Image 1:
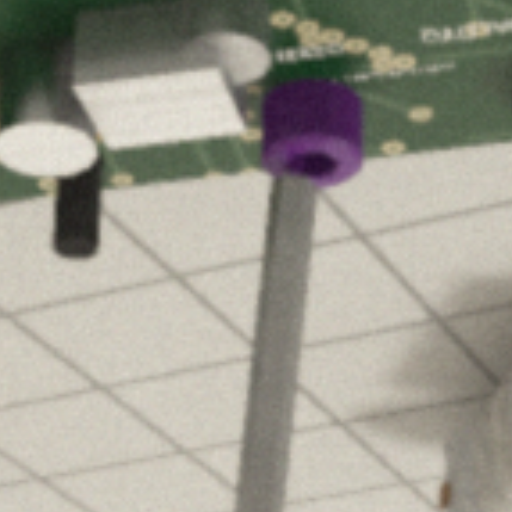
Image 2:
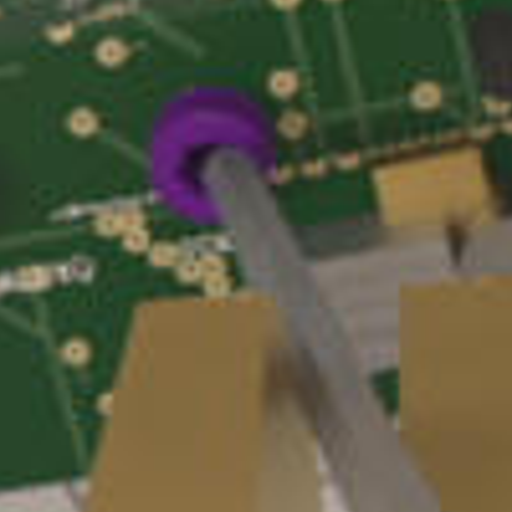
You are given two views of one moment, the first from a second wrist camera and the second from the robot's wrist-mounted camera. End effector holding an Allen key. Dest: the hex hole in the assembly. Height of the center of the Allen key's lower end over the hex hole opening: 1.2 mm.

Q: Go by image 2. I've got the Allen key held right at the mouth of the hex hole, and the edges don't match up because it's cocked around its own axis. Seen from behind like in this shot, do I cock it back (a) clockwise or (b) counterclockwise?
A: b
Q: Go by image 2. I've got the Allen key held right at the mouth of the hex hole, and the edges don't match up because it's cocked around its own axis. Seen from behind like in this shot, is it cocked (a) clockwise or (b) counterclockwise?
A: a
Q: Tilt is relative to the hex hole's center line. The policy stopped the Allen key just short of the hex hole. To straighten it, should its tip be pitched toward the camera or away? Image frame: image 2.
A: Its tip should be pitched toward the camera.
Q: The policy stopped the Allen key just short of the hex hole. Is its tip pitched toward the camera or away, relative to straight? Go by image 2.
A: Its tip is pitched away from the camera.
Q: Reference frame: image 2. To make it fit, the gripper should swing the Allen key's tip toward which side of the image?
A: Right
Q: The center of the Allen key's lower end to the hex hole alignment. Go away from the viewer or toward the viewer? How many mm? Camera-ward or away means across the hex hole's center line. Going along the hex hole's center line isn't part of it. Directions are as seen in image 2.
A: 0.3 mm away
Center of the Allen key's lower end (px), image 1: (294, 181)
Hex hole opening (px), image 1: (312, 166)
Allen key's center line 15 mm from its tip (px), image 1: (274, 366)
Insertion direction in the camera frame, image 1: [0.02, -0.90, 0.44]
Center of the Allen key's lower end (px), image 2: (229, 172)
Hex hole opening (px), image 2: (209, 170)
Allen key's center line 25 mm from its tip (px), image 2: (273, 265)
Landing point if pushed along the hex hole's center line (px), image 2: (230, 166)
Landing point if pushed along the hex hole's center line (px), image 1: (294, 168)
